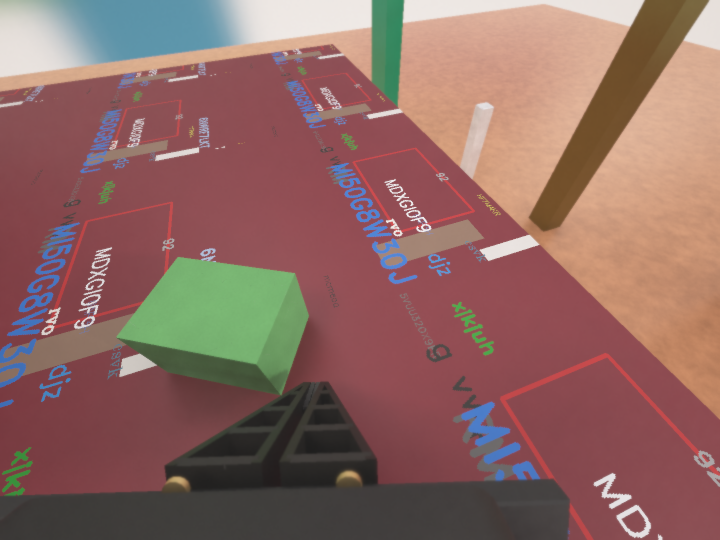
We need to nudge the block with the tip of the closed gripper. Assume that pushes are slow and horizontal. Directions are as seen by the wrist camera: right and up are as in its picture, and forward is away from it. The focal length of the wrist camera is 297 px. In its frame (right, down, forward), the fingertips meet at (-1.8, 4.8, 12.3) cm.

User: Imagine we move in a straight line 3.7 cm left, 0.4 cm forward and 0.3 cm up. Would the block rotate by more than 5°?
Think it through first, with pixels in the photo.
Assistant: The push goes from (316, 386) to (230, 375).
In the photo, it goes mostly left.
The center of mass is at (228, 324). Projected to the push's height, it's at (233, 330).
The push's line passes below the center of mass.
Pushing left, below the center of mass, turns it clockwise.
Answer: Yes.

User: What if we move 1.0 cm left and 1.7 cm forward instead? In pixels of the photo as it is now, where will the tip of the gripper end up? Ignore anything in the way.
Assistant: (299, 372)

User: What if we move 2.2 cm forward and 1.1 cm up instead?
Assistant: (322, 346)

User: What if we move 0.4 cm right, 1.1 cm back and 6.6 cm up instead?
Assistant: (322, 223)

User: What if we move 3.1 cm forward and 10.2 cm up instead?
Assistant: (324, 167)
